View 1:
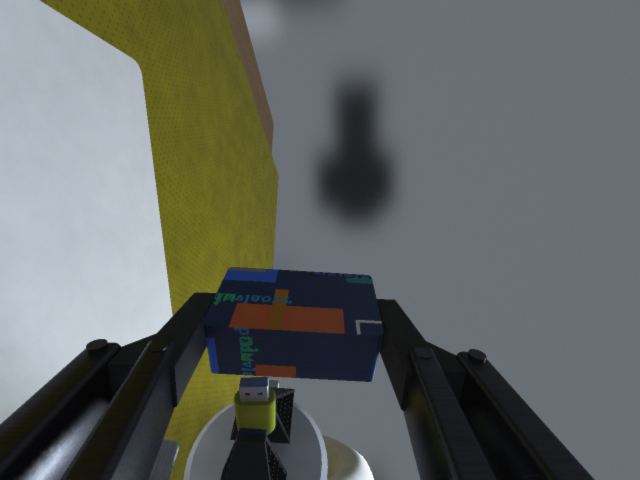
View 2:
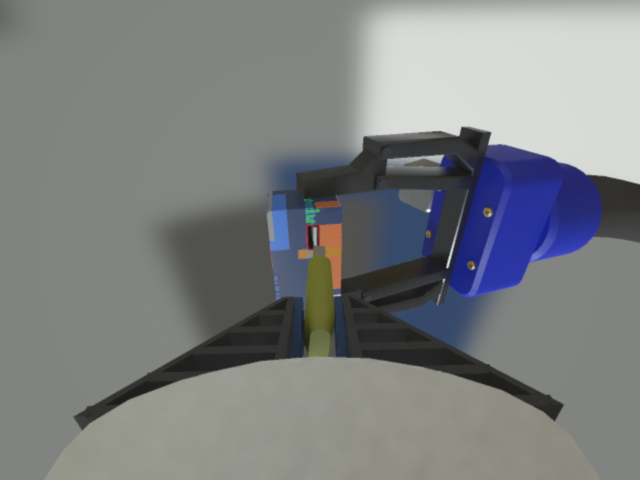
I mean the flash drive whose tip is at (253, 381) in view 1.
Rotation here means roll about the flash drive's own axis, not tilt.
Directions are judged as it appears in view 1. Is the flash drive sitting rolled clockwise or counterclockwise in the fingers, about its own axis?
counterclockwise
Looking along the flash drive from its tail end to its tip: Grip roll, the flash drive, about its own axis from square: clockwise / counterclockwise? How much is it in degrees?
clockwise, 6°
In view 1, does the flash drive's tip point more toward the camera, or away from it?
toward
